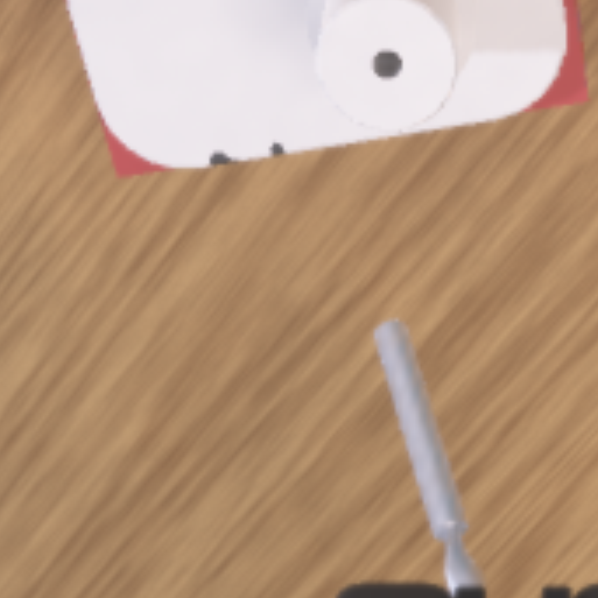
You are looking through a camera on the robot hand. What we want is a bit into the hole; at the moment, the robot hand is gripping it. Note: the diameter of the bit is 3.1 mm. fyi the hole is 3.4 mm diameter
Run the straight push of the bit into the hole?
No. Swing the bit's back end 18° left and 24° to the near side, pivoting on its leading end. Shift the bit 3 mm left and 3 mm to the near side. Then slide it straight in.
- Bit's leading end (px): (389, 329)
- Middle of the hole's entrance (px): (386, 64)
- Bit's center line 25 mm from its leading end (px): (459, 561)
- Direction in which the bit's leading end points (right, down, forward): [-0.26, -0.85, 0.45]
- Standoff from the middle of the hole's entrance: 56 mm
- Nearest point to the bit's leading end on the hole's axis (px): (360, 295)
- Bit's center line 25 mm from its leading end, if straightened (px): (377, 474)
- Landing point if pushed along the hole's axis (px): (410, 93)
